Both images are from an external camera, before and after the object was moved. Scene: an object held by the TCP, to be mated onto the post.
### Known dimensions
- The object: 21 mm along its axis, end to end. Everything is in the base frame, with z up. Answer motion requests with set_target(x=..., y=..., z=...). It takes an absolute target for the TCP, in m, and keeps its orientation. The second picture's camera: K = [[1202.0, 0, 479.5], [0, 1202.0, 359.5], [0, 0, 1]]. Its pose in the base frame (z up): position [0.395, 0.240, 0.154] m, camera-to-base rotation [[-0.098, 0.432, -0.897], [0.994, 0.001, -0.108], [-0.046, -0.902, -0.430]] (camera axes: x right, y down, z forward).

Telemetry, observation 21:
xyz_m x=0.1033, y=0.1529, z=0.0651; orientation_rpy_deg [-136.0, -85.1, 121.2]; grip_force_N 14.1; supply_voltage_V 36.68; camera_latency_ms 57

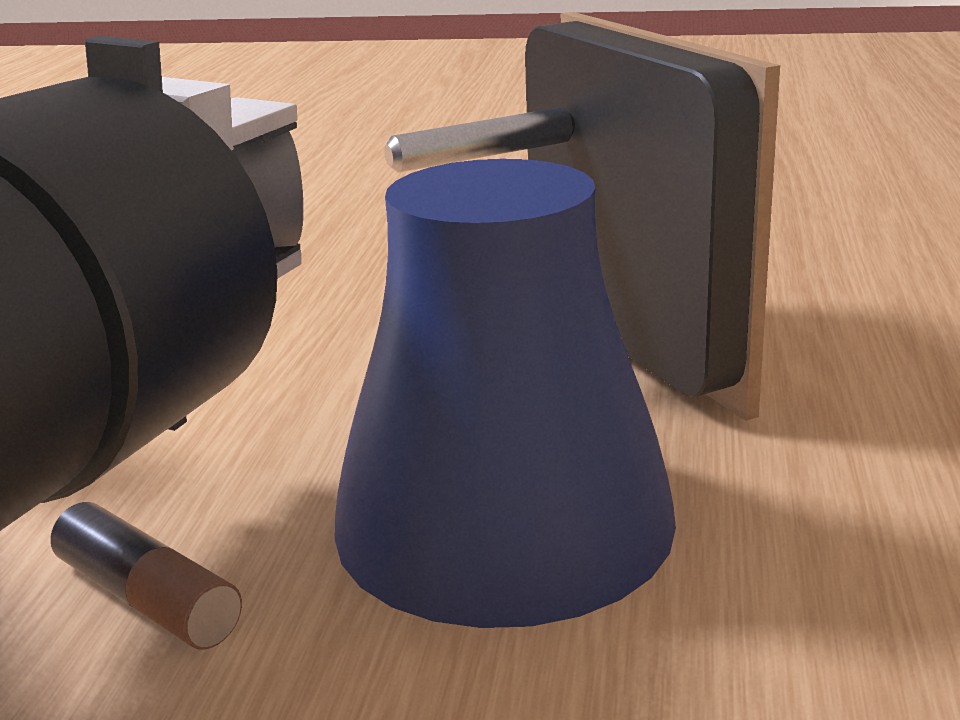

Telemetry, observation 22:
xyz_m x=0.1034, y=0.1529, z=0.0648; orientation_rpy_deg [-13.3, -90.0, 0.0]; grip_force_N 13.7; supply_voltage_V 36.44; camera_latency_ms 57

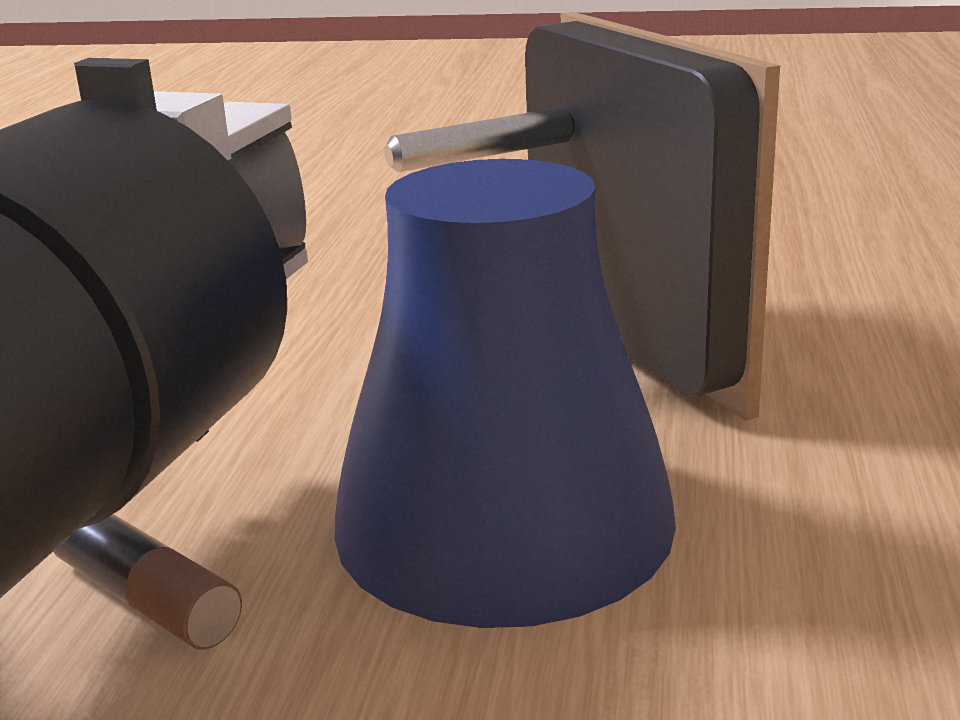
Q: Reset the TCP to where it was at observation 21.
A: set_target(x=0.1033, y=0.1529, z=0.0651)
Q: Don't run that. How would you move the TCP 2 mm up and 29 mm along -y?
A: set_target(x=0.1034, y=0.1239, z=0.0668)
